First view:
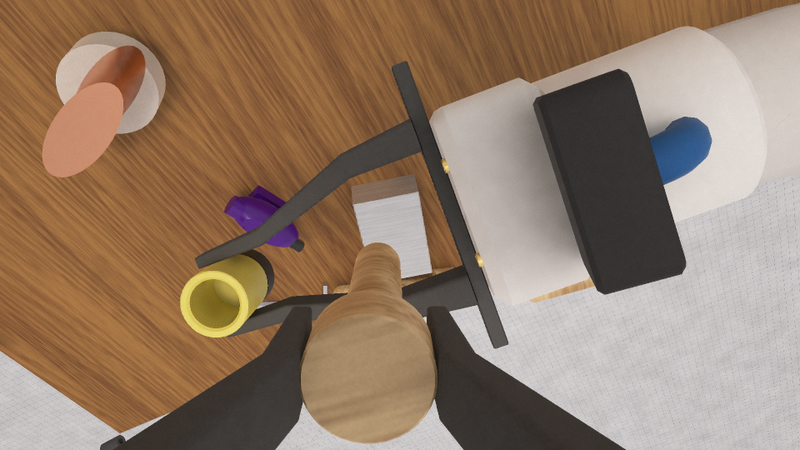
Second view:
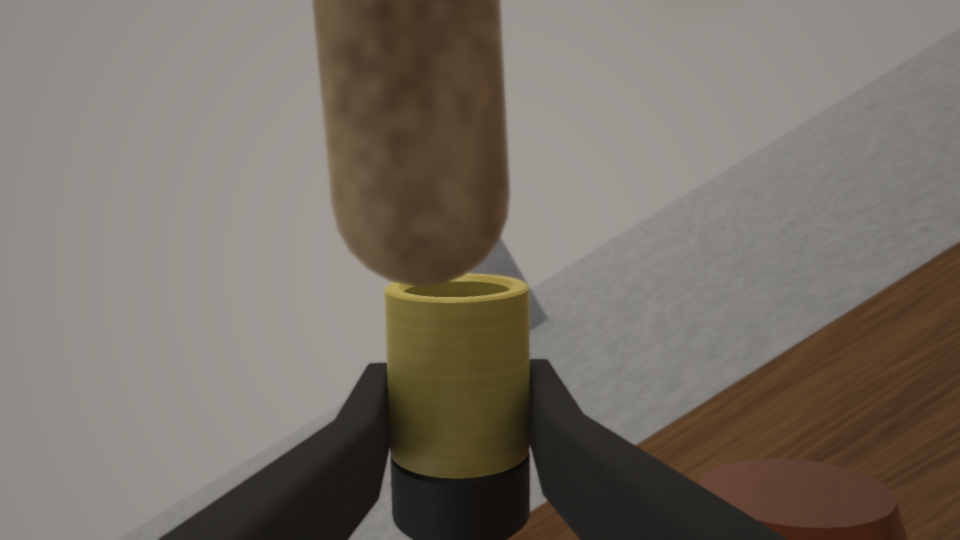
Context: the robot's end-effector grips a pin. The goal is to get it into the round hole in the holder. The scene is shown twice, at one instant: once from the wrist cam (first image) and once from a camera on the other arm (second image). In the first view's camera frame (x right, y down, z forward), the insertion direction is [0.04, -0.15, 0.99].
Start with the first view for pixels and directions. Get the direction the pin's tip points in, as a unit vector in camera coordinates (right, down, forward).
[0.00, -0.18, 0.98]

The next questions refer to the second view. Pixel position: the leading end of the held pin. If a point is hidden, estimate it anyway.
(427, 282)

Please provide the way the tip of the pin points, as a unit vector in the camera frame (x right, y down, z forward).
[0.06, 0.98, 0.18]

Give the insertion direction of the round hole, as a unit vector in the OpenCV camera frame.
[0.02, 0.99, 0.15]

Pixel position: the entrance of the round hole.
(456, 285)

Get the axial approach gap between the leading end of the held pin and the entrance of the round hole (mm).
12 mm

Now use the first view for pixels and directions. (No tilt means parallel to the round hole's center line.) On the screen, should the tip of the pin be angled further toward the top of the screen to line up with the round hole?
No

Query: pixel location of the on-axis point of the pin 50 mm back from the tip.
(373, 312)

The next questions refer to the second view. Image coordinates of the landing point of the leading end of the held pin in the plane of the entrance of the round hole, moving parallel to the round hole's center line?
(430, 421)

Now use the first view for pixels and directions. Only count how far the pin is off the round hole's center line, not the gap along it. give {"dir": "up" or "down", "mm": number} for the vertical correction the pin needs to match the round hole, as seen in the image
{"dir": "down", "mm": 19}

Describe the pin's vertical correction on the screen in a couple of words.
Move it down

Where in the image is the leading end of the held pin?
(378, 259)

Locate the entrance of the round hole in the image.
(213, 304)

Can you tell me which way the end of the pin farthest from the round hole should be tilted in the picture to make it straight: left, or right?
Left

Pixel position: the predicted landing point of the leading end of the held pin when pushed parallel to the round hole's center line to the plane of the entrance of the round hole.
(380, 251)

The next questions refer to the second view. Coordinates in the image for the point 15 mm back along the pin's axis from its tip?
(413, 89)

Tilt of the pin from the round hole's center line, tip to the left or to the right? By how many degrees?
Right, 3°

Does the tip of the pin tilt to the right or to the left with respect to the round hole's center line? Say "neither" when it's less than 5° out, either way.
neither
